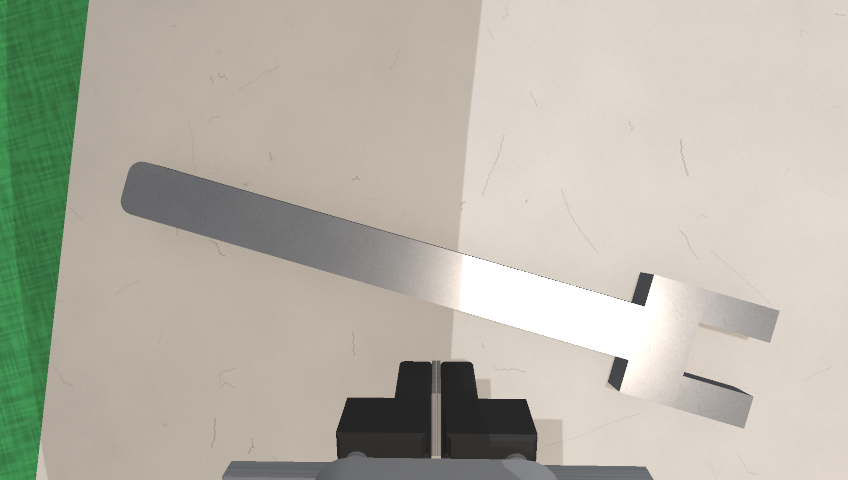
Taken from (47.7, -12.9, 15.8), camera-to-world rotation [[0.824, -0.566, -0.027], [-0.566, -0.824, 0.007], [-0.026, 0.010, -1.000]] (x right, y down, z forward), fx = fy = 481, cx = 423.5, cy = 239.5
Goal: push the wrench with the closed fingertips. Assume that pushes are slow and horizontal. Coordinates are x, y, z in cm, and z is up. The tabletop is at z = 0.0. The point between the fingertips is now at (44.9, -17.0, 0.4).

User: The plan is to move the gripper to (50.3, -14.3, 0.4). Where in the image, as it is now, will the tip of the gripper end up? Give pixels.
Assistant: (530, 223)

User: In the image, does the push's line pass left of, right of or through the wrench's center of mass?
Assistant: Right of it

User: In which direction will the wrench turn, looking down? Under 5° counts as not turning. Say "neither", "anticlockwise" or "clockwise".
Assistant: anticlockwise
